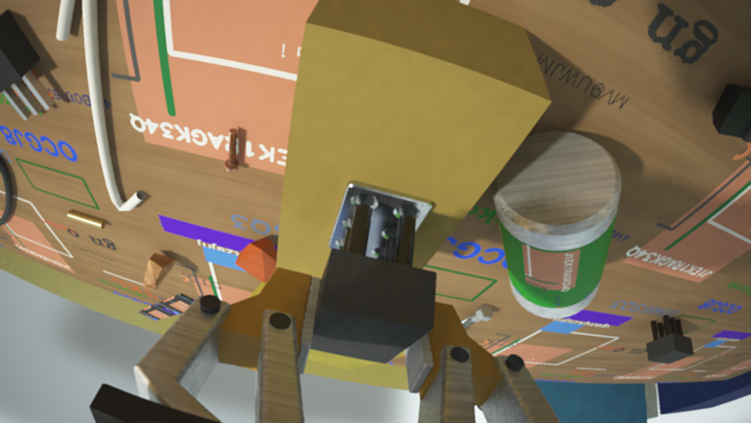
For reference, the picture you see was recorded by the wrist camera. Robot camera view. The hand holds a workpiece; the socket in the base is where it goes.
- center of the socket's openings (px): (374, 230)
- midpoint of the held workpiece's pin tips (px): (374, 237)
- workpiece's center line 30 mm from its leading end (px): (359, 336)
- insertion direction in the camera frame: [0.12, -0.81, 0.58]
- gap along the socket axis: 3 mm
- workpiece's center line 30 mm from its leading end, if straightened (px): (360, 336)
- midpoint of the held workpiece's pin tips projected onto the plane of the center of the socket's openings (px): (375, 229)

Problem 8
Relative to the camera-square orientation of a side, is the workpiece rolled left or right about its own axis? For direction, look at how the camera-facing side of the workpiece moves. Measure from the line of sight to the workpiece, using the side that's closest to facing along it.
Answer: right

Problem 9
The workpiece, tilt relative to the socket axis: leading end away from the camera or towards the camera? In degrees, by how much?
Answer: 0°
